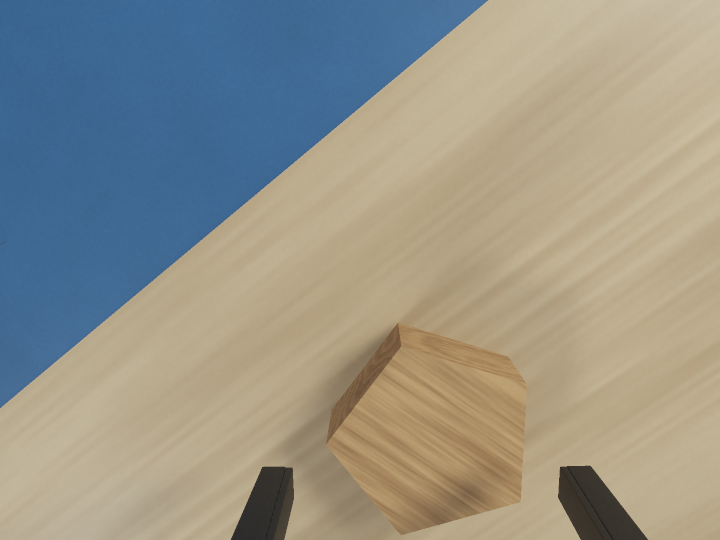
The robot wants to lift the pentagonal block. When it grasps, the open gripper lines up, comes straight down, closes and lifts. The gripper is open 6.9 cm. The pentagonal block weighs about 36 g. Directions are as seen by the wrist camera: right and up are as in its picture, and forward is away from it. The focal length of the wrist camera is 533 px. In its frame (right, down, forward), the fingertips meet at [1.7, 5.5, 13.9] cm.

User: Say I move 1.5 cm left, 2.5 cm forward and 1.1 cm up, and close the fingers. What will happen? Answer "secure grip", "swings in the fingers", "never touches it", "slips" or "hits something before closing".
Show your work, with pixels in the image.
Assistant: Open fingertips: [254, 413] and [478, 411]
Their height above the table: 2.0 cm
Way in: a finger hits the pentagonal block at [482, 403].
Answer: hits something before closing
